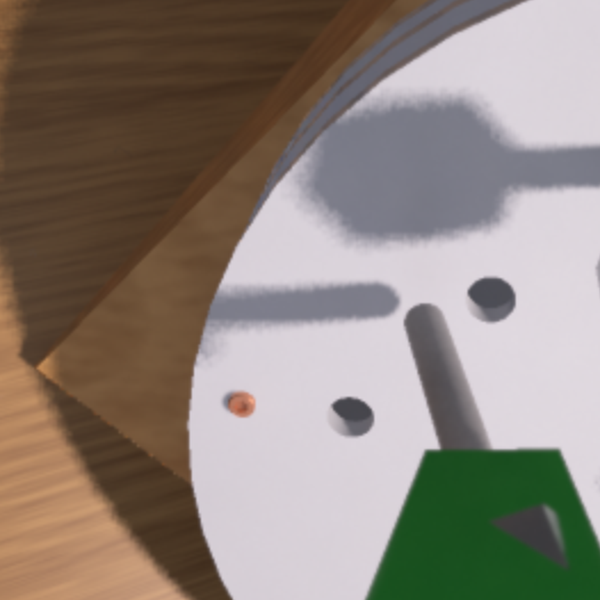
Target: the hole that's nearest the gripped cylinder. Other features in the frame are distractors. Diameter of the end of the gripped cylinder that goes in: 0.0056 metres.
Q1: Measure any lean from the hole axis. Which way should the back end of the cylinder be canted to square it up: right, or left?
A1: It should be canted left.
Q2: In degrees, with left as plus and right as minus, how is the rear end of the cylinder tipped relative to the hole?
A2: -11°
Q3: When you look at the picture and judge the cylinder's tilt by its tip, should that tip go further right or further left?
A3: The tip should go further right.
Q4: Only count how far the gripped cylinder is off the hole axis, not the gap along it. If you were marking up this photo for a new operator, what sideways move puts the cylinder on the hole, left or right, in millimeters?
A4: Right, 9.0 mm
